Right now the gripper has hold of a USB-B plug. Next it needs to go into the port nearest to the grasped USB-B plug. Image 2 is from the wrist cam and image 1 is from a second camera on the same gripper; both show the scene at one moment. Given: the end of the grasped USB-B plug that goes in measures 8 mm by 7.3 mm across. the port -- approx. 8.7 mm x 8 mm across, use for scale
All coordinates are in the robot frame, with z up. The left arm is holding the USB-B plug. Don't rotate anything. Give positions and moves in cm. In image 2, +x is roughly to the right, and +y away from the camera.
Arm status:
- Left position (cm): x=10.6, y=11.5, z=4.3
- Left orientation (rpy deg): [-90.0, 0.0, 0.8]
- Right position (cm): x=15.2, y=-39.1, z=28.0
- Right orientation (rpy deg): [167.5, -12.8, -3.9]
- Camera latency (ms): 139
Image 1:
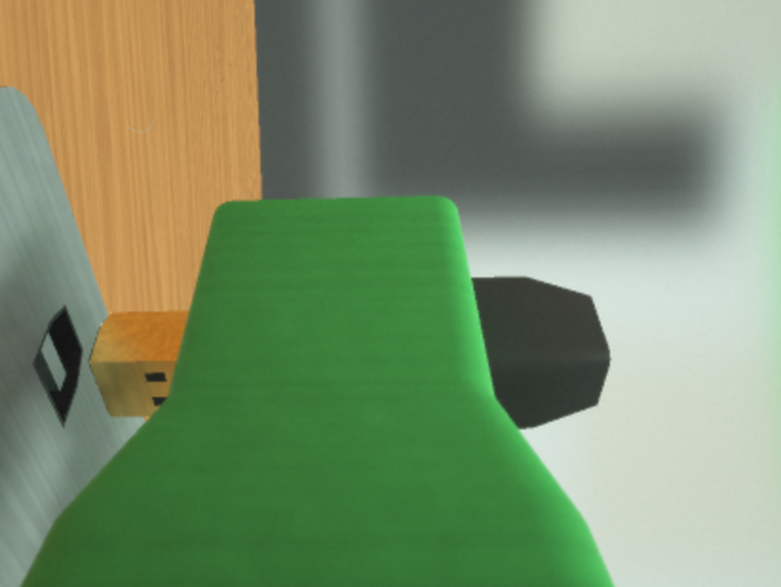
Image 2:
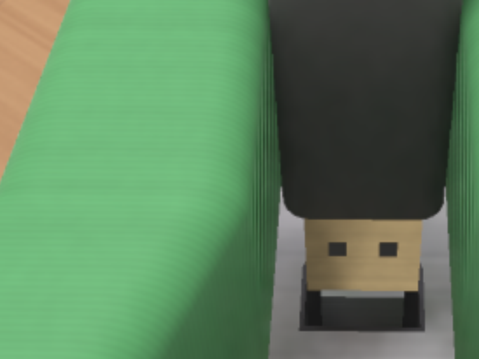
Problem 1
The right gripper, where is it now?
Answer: x=15.2, y=-39.1, z=28.0

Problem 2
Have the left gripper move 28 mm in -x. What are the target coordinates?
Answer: x=7.8, y=11.5, z=4.3

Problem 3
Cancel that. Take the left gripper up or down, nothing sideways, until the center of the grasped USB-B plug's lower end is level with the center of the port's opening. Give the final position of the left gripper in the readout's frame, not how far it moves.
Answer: x=10.6, y=11.5, z=3.9
